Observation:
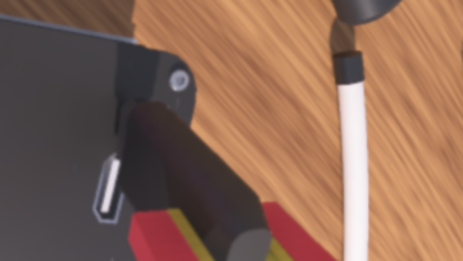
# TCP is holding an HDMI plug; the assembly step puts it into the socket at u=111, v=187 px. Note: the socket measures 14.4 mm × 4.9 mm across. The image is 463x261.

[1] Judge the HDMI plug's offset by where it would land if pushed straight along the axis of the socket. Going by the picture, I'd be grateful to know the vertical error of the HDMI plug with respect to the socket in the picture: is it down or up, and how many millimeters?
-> Up, 13.1 mm
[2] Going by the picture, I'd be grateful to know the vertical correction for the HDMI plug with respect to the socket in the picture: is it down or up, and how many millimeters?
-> Down, 13.1 mm
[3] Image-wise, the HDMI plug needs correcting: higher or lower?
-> Lower
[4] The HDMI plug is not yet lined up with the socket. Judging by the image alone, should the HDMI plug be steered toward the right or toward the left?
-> Toward the left
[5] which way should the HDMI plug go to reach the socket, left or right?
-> left
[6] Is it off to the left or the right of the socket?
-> right
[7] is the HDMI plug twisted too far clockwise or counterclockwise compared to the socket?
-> counterclockwise
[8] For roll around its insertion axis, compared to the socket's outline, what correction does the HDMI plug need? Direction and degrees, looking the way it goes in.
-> Clockwise 10°
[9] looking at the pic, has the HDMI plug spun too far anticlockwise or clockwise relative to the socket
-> anticlockwise
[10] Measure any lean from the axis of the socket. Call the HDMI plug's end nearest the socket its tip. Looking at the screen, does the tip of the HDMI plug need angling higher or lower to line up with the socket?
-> Lower
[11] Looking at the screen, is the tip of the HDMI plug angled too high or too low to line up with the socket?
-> Too high
